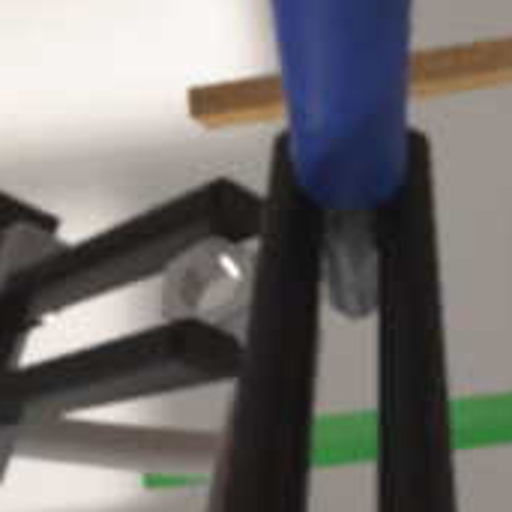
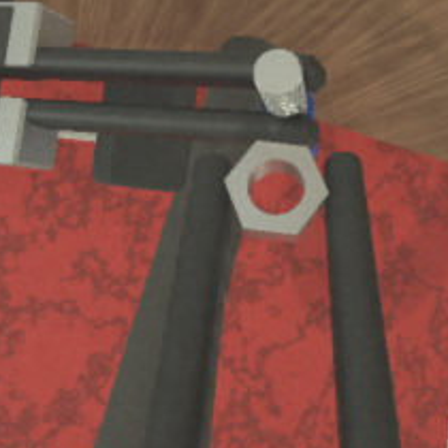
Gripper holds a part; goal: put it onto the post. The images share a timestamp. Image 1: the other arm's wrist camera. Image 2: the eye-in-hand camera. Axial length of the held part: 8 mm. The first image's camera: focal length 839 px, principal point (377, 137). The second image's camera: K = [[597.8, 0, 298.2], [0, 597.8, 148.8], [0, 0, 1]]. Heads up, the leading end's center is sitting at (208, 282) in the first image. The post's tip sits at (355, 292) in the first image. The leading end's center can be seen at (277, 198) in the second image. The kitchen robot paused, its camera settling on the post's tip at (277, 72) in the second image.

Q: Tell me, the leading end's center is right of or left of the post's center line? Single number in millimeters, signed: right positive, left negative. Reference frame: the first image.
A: -23.1

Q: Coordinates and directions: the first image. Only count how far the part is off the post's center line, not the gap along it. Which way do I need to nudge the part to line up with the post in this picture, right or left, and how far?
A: Right, 23.1 mm

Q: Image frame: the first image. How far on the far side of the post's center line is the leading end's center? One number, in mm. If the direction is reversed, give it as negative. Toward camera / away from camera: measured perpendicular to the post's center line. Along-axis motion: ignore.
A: 9.0

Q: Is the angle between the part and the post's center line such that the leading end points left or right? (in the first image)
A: Left

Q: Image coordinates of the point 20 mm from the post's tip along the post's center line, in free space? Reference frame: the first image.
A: (358, 340)

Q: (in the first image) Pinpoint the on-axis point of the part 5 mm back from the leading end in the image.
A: (218, 294)

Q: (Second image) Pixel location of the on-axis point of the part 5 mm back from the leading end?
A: (276, 191)

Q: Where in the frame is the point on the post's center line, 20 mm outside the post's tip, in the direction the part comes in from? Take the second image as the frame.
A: (268, 42)

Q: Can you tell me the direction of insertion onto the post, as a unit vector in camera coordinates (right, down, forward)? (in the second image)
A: [0.04, 0.12, 0.99]

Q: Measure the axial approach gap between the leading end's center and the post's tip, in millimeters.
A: 2.1

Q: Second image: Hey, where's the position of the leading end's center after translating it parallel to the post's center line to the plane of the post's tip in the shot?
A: (278, 198)

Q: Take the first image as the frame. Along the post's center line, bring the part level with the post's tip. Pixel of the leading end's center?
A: (206, 276)
